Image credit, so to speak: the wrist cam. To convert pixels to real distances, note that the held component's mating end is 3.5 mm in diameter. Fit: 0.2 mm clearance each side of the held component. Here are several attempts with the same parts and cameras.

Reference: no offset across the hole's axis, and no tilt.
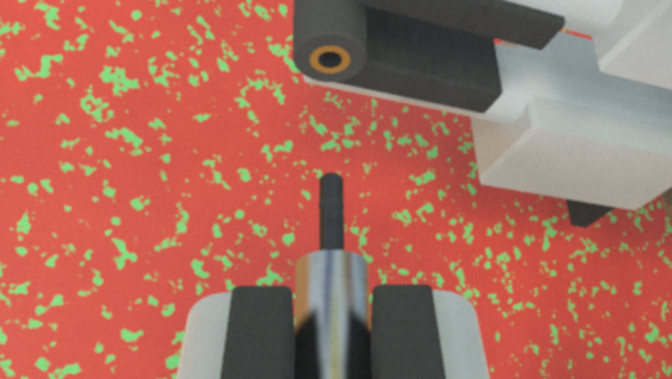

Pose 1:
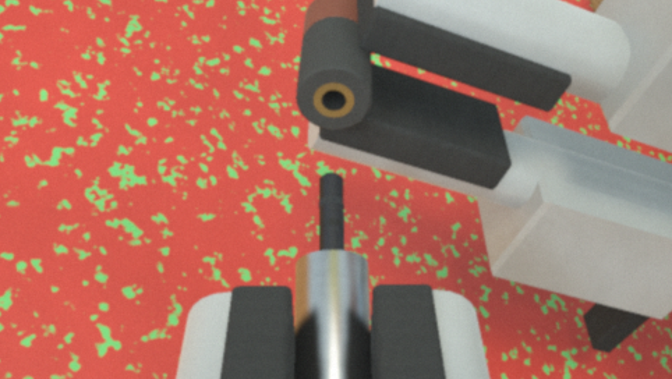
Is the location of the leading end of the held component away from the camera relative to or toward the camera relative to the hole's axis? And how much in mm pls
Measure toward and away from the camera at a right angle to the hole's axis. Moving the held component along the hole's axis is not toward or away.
3.1 mm away

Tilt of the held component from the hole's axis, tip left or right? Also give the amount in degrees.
3 degrees left

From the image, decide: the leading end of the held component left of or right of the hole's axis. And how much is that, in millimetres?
0.2 mm right

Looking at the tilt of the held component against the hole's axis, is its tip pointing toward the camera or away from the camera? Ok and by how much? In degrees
18 degrees toward
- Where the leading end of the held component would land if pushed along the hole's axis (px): [334, 117]

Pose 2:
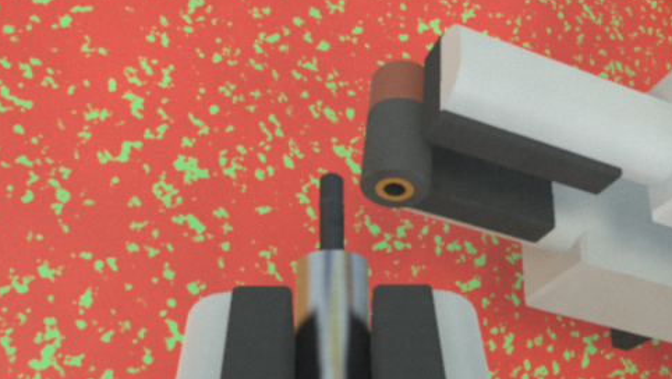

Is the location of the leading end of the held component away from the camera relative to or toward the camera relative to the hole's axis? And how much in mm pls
13.4 mm toward

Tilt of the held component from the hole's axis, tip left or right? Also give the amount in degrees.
7 degrees left

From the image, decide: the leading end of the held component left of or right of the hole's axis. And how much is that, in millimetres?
9.9 mm left

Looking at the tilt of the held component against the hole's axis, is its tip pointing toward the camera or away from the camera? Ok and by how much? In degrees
5 degrees toward
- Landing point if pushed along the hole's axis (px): [337, 130]

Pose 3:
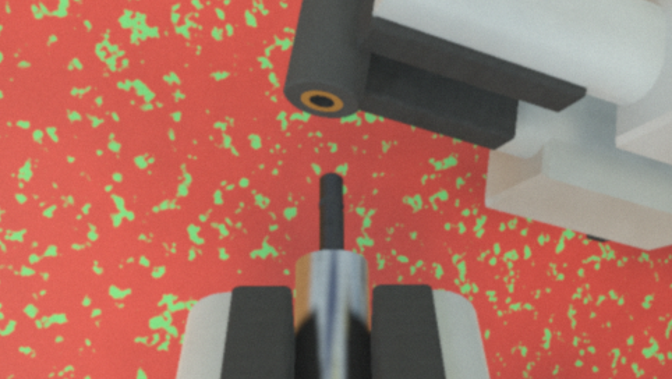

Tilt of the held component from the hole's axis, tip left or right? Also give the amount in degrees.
9 degrees left

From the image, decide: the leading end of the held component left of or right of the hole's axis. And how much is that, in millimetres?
3.4 mm right

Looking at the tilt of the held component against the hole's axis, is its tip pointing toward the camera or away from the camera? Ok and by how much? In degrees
12 degrees away
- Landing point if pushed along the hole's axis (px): [344, 104]

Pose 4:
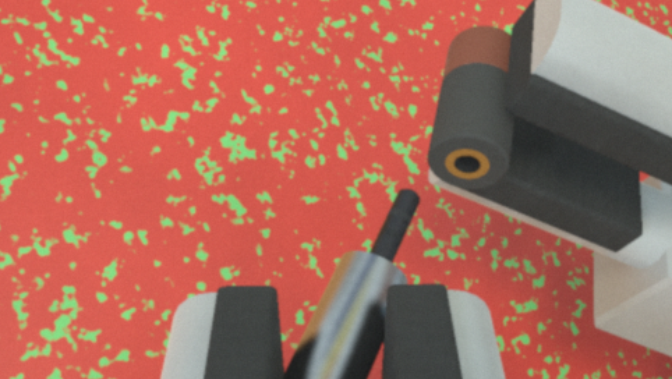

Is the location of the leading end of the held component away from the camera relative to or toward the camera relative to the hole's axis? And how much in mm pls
2.2 mm away

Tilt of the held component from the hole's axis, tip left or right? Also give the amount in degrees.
11 degrees right

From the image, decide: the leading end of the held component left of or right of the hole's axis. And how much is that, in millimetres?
7.3 mm left

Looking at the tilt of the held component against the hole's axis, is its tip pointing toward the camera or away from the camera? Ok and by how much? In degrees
4 degrees toward
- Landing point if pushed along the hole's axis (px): [416, 166]
